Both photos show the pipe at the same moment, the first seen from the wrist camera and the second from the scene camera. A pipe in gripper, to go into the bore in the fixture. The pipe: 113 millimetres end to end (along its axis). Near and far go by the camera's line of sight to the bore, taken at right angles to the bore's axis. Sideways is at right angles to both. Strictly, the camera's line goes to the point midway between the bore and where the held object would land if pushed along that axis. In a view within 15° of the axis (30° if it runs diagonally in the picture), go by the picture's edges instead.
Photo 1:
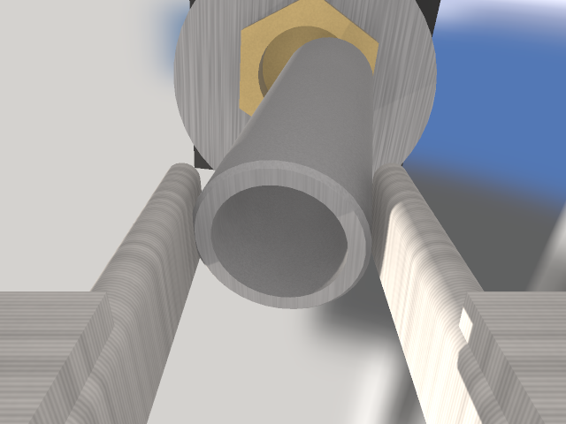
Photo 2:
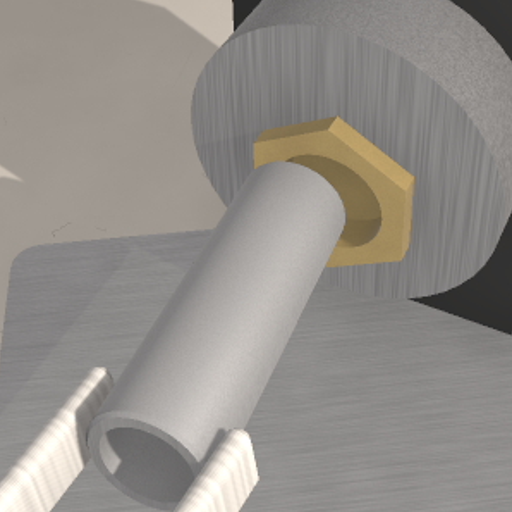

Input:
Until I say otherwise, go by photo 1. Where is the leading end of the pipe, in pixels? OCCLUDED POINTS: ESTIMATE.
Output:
(327, 85)

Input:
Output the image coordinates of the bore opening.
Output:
(305, 77)

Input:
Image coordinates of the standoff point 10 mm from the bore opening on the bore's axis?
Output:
(304, 82)

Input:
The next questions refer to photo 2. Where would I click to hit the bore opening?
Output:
(327, 201)

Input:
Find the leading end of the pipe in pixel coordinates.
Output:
(293, 205)

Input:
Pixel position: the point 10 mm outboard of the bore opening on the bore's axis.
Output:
(315, 220)

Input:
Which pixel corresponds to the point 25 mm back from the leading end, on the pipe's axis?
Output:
(267, 252)

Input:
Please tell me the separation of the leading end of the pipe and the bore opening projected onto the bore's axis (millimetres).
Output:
7

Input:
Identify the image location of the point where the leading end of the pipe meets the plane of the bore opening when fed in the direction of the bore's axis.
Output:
(302, 192)

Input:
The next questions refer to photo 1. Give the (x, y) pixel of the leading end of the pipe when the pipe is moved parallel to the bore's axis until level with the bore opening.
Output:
(327, 80)

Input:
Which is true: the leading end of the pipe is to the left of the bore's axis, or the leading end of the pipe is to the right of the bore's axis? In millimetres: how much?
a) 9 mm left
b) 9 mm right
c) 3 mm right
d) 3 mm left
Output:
b

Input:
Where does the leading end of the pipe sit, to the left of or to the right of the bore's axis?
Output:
right

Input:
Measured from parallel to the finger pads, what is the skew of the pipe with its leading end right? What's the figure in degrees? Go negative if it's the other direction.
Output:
10

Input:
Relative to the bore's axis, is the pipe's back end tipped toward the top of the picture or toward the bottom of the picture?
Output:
down

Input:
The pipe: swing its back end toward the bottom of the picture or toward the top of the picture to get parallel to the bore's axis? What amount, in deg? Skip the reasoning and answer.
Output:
3° up

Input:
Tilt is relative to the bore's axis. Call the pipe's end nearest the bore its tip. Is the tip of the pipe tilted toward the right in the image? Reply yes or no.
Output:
yes

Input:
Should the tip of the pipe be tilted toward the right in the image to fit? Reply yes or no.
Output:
no
